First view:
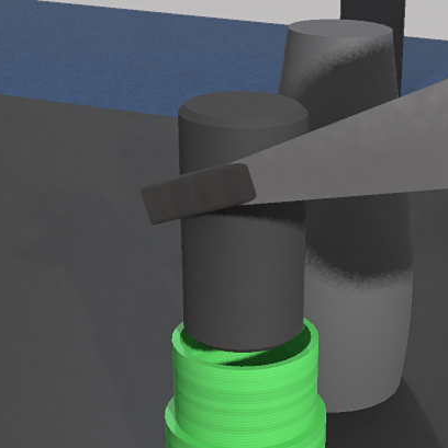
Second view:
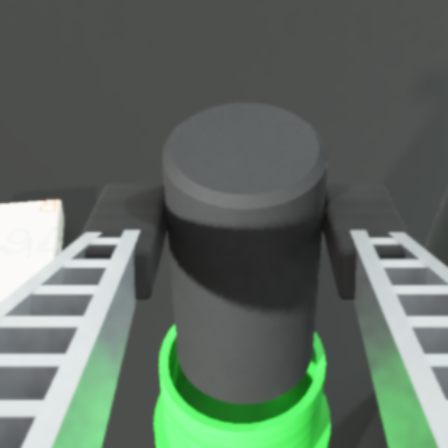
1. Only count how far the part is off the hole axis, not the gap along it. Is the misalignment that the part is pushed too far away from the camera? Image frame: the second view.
Yes
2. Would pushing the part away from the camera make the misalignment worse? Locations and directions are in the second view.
Yes
